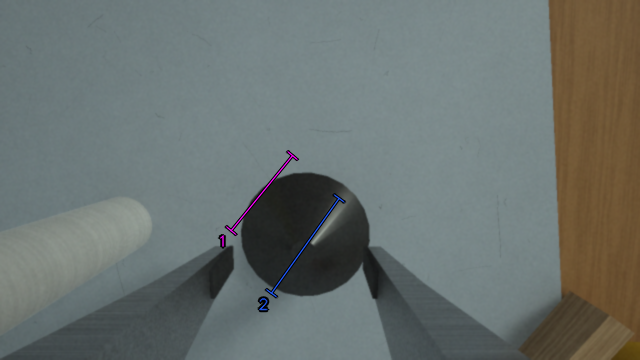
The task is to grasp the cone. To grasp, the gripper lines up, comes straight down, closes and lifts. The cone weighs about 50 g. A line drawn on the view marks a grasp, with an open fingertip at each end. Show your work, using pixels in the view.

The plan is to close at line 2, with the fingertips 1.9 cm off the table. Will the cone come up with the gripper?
Open fingertips: (271, 293) and (339, 198)
Way in: clear.
The fingers overlap it by 0.7 cm from their tips.
They meet a corner or a slope.
That's too steep for friction to hold.
Answer: No
